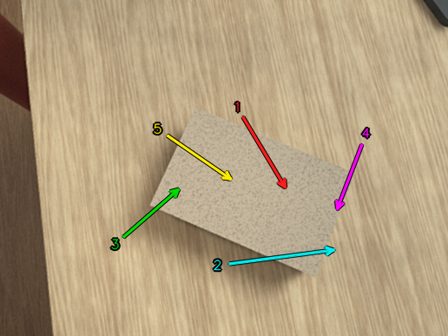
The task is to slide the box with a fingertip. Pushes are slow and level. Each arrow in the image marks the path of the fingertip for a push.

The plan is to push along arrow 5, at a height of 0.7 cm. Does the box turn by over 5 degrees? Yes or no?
No
